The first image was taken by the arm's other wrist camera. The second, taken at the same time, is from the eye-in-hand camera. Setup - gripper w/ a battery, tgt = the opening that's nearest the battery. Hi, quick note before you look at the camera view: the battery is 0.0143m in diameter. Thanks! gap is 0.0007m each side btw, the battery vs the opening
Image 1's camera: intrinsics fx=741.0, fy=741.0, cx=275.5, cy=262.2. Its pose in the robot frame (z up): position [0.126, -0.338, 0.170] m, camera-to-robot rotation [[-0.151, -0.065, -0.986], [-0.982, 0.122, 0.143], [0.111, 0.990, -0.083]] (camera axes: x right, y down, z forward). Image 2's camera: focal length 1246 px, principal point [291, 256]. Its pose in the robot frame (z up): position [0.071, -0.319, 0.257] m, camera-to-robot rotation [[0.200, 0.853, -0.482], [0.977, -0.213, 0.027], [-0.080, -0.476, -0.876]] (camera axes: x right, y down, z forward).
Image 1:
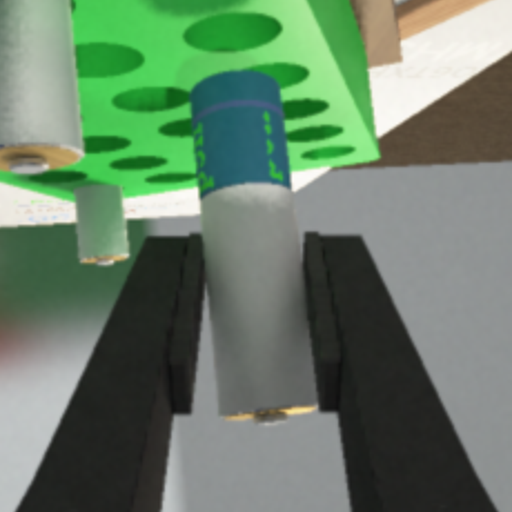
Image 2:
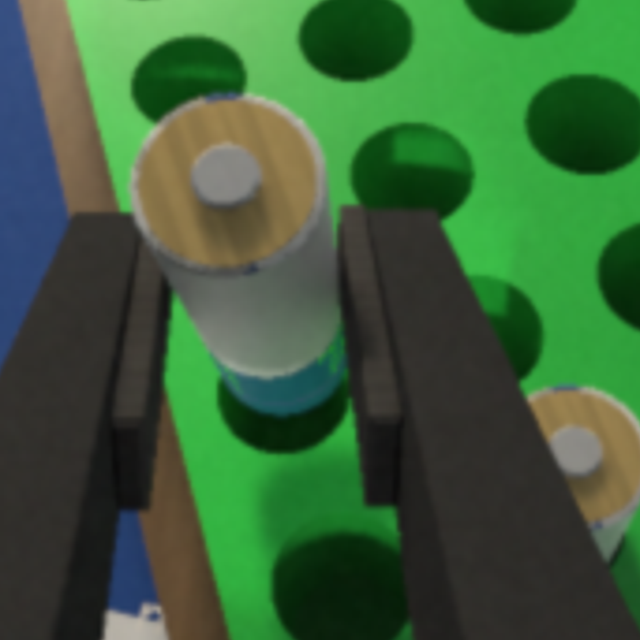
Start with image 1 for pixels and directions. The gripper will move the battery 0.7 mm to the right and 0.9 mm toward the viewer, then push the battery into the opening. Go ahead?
No. Tilt the battery's tail end 10° away from the viewer, pivoting on its tip. Then make that move, and guide it straight in.
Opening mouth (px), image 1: [232, 33]
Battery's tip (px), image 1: [234, 91]
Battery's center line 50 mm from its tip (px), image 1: [270, 414]
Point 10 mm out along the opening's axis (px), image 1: [239, 95]
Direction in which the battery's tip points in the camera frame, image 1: [-0.11, -0.96, 0.25]
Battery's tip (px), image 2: [283, 351]
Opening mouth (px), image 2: [283, 390]
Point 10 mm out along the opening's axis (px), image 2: [275, 355]
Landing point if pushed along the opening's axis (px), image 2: [289, 382]
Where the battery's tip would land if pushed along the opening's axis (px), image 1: [228, 36]
